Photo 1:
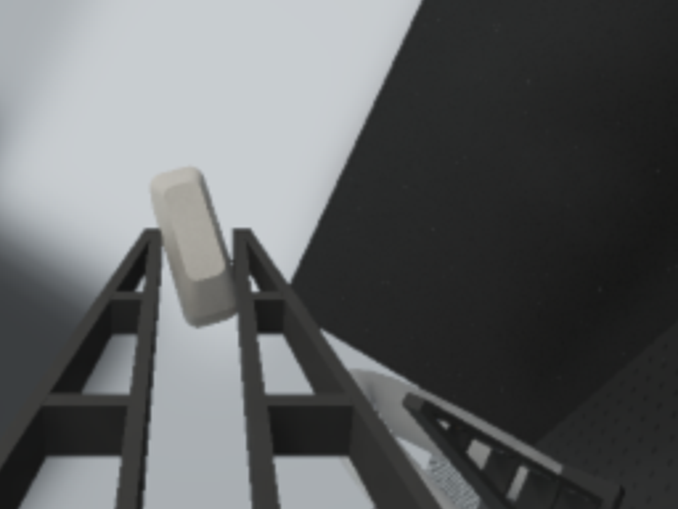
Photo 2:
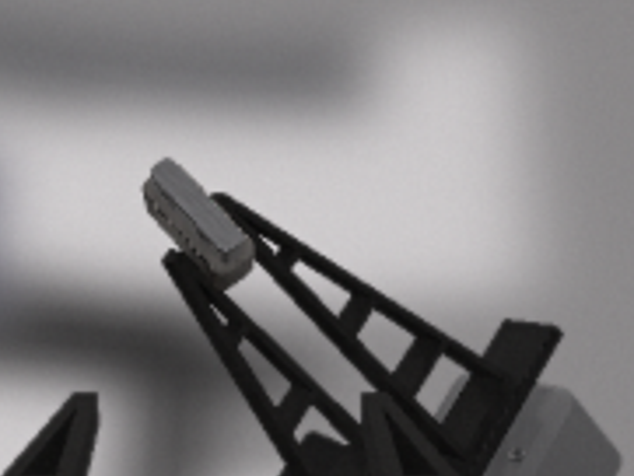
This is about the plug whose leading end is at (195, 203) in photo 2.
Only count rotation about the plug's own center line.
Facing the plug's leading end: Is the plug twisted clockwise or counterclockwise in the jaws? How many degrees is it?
16° clockwise
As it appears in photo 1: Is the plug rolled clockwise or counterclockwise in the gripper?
Counterclockwise
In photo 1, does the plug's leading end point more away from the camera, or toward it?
Away
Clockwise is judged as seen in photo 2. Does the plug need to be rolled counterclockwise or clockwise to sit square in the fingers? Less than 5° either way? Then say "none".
Counterclockwise
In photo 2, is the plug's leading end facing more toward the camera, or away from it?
Toward
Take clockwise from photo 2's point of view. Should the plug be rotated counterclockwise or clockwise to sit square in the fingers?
Counterclockwise
